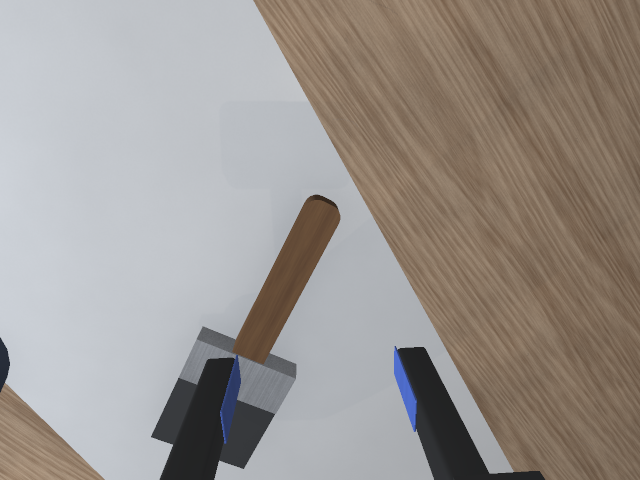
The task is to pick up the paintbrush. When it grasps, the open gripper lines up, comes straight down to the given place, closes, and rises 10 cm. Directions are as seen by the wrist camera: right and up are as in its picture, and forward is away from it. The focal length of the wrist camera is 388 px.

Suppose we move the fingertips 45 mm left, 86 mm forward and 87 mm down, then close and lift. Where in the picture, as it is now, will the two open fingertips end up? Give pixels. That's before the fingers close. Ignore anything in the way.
(195, 465) and (294, 459)

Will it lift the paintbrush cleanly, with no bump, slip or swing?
No
